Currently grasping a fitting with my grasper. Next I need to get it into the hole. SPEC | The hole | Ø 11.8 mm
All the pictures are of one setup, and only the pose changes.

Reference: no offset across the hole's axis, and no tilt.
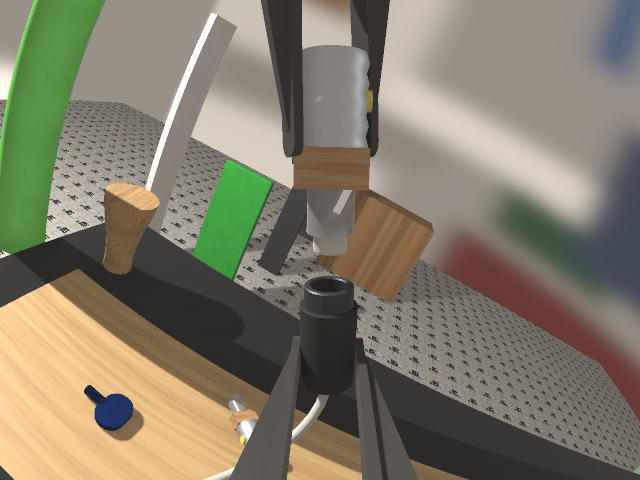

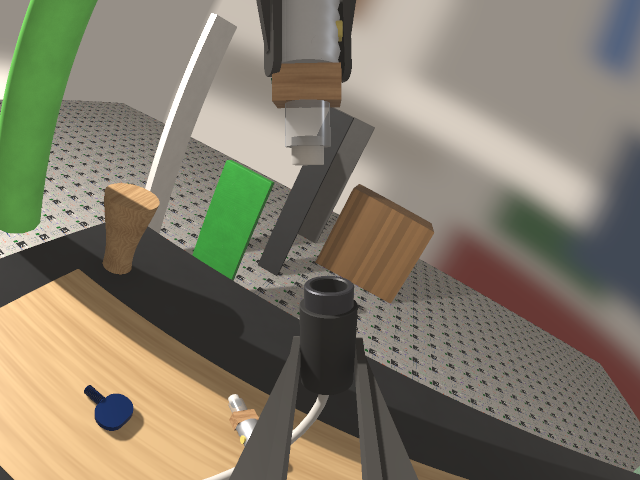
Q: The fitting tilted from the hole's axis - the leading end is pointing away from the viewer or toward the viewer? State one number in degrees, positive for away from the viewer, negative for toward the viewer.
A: -5
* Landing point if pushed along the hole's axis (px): (307, 274)

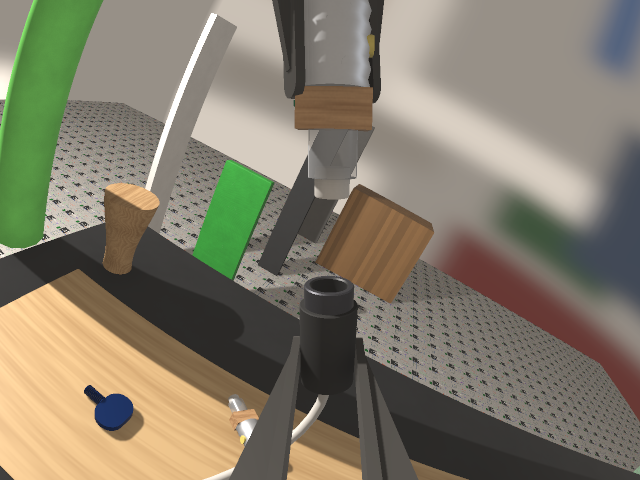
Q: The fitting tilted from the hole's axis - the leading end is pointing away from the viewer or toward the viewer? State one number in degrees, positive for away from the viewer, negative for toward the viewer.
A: 0
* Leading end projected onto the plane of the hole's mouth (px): (330, 285)

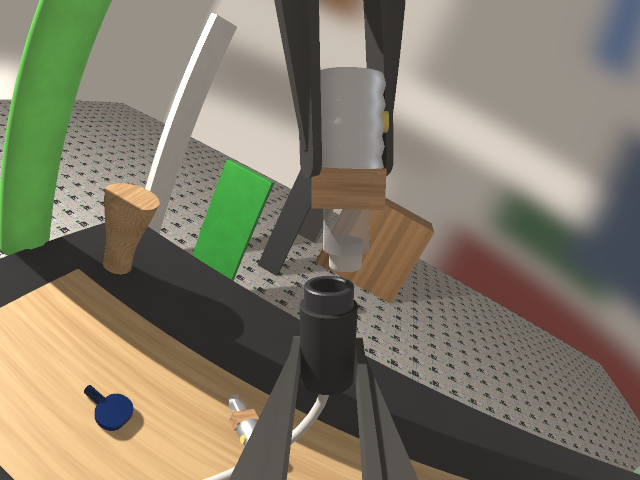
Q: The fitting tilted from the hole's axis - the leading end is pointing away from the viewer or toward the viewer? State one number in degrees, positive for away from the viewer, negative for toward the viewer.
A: 0
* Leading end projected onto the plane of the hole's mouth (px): (344, 282)

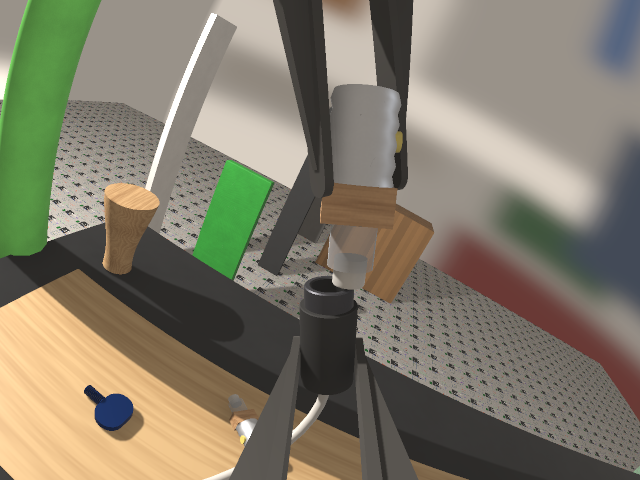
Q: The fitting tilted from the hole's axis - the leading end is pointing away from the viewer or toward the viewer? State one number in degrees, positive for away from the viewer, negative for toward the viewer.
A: -3
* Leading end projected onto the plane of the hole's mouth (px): (348, 285)

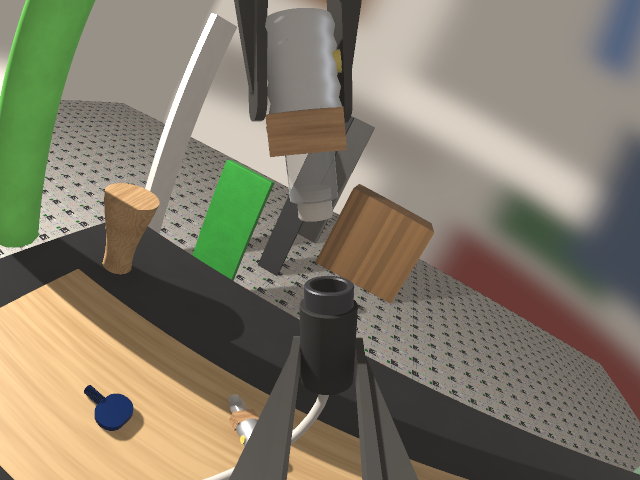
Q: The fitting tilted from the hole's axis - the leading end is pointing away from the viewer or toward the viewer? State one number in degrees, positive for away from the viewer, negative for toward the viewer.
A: 3
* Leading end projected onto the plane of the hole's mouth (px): (315, 284)

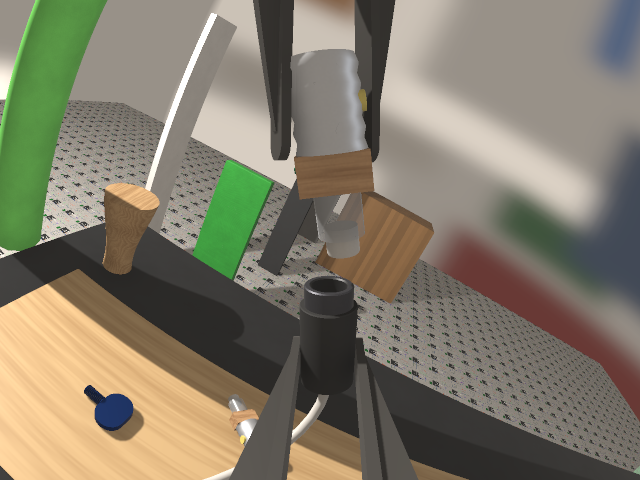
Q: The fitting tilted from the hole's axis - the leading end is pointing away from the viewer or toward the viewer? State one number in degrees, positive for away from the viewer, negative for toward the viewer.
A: 4
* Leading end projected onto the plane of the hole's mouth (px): (342, 283)

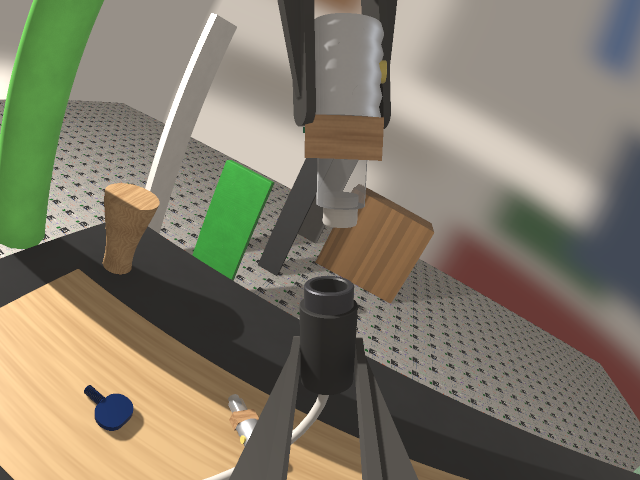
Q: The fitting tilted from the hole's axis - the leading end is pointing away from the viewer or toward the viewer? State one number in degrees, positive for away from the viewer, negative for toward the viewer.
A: 2
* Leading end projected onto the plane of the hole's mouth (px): (338, 285)
